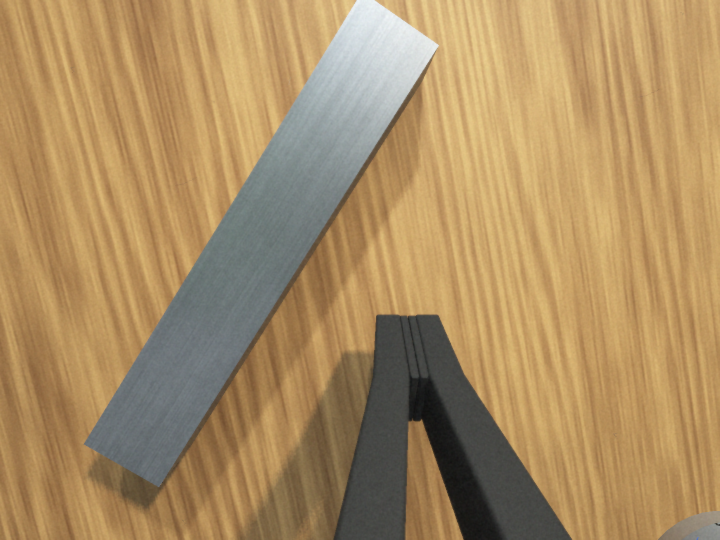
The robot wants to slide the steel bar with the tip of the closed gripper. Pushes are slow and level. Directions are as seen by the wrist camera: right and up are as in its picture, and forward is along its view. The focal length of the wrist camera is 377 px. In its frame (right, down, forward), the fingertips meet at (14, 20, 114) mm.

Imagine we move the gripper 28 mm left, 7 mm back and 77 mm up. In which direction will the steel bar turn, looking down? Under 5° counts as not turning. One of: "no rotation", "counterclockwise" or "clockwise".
counterclockwise

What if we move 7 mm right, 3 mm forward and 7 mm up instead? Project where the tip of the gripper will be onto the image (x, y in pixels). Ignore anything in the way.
(426, 313)
